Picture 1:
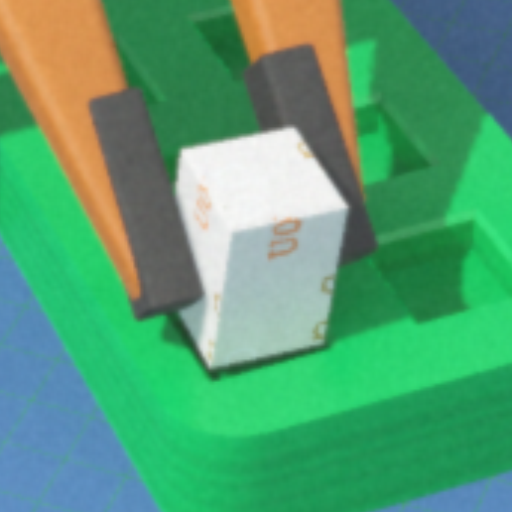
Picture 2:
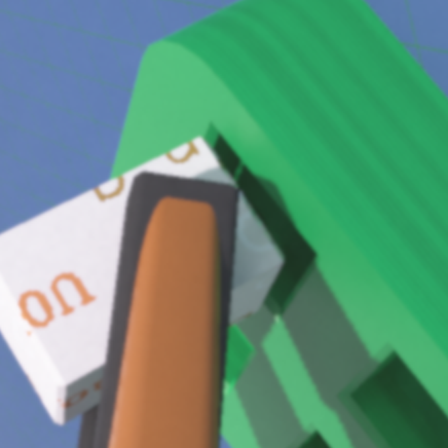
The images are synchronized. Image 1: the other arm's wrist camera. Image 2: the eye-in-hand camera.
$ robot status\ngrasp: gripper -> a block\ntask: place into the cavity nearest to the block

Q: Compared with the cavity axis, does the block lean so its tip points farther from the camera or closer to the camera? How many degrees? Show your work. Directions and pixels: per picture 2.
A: Tip at (234, 225)
20 mm back along its center line: (46, 326)
If it were straight, that would be at (57, 337)
The difference has a component of 5.5 px farther from the camera
At about 2.87 px/mm, that's 5.5 / 2.87 = 1.9 mm
Its rear end leans asin(1.9 / 20) = 5° that way, so its tip points closer to the camera
So: Closer, 5°
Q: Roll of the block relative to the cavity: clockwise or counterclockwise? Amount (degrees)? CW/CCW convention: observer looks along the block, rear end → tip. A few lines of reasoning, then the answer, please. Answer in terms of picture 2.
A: Across its tip, its midline runs from (198, 170) to (271, 280)
Matched to the cavity, that would run from (198, 170) to (271, 280)
So it's rolled about 0°
So: 0°
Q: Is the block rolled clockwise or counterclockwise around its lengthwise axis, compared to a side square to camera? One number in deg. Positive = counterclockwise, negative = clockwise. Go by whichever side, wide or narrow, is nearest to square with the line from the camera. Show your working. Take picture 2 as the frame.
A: Across its tip, its midline runs from (198, 170) to (271, 280)
Square to the camera, that would run from (202, 165) to (266, 284)
So it's rolled about 15° counterclockwise
So: +15
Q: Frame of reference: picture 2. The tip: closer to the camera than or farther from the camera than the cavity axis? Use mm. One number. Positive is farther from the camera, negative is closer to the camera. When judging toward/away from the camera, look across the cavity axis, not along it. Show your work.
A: Picture 2: tip at (234, 225), cavity at (246, 226)
Picture 1: tip at (242, 317), cavity at (246, 321)
Let g be the gap along the axis, d the offset away from picture 2's camera, and s the offset downward in picture 2
s ≈ -0.7 mm
In picture 2 it looks 0.9 mm out along the axis: 0.91 g + 0.41 d = 0.9
In picture 1 it looks -0.5 mm across the axis (right is positive): 0.98 d - 0.18 s = -0.5
Solving: g = 1.3 mm, d = -0.6 mm
So: -0.6
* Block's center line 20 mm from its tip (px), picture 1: (261, 192)
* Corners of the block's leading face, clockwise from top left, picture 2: (206, 141), (283, 256), (260, 302), (191, 197)
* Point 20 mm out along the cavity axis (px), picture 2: (72, 337)
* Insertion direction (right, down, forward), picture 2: [0.70, -0.46, 0.54]
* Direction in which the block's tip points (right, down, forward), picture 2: [0.78, -0.43, 0.46]
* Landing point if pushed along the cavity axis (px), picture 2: (244, 218)
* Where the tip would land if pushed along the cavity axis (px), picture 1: (242, 325)
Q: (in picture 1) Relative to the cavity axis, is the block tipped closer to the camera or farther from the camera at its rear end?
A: Closer
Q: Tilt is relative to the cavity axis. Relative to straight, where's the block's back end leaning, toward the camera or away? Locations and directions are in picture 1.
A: It's leaning toward the camera.
